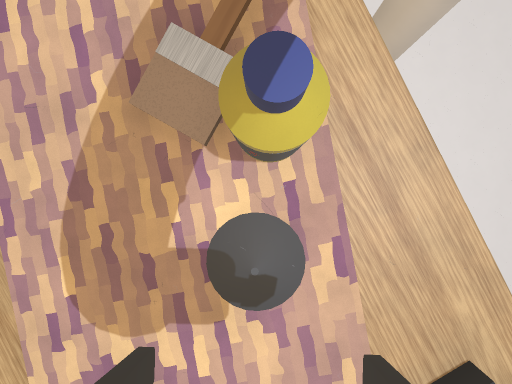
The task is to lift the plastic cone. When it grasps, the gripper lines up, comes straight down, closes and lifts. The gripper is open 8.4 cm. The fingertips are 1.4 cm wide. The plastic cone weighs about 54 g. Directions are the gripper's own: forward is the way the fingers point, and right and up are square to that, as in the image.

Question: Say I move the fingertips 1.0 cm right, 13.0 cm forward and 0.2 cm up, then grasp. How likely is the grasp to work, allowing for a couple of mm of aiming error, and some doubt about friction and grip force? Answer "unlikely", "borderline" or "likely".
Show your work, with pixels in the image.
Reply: Open fingertips: (219, 275) and (328, 278)
Their height above the table: 1.9 cm
Way in: clear.
The fingers overlap it by 1.3 cm from their tips.
They meet a corner or a slope.
That's too steep for friction to hold.
Answer: unlikely

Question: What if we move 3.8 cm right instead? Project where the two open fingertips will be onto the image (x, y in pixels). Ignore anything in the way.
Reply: (248, 366) and (458, 374)

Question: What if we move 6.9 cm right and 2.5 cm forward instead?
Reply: (316, 341) and (496, 347)

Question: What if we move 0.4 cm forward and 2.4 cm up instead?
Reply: (159, 300) and (361, 306)

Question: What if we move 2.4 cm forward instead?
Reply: (170, 337) and (348, 343)
